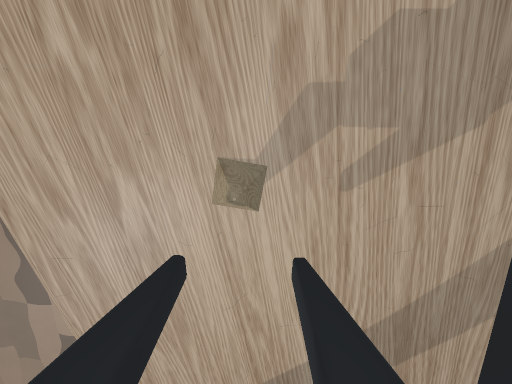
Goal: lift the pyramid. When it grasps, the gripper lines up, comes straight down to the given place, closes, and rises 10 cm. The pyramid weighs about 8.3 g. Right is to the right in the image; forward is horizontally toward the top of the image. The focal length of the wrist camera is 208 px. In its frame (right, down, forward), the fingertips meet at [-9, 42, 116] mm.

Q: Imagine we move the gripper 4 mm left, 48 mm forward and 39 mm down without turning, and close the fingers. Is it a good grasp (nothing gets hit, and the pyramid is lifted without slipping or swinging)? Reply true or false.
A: false
